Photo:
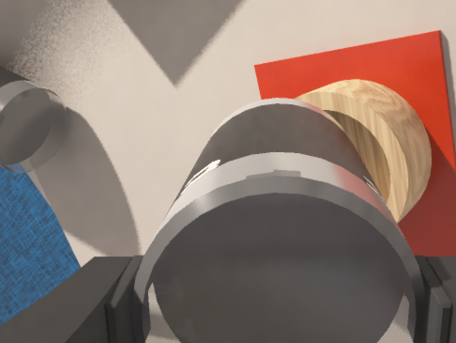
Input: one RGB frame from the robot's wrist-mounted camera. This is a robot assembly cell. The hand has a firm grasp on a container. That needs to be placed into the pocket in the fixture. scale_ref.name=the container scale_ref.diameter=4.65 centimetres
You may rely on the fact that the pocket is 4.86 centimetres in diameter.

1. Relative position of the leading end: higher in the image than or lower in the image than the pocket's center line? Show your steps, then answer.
Leading end at (280, 176), pocket at (328, 174)
Gap along the axis ≈ 45.7 mm
Pushed straight in, it lands at (343, 139)
Its miss has a component of 37.8 px toward the top of the picture
Scale that way ≈ 2.64 px/mm
Offset = 37.8 / 2.64 = 14.3 mm
So: higher
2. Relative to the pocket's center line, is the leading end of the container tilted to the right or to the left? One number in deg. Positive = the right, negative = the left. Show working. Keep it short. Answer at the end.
Leading end at (280, 176)
50 mm back along its center line: (280, 237)
If it were straight, that would be at (170, 240)
The difference has a component of 95.7 px to the right
At about 3.85 px/mm, that's 95.7 / 3.85 = 24.9 mm
Its tail end leans asin(24.9 / 50) = 30° that way, so its leading end points to the left
So: -30
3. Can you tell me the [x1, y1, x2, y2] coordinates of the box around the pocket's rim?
[272, 109, 390, 235]
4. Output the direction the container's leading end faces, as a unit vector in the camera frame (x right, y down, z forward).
[-0.02, -0.32, 0.95]
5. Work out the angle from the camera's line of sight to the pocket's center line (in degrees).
31 degrees
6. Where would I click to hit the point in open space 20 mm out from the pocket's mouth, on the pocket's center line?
(303, 191)
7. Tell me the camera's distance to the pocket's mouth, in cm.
22.1 cm
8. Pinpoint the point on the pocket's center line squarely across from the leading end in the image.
(264, 217)
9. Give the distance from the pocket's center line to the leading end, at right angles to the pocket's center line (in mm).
15.4 mm
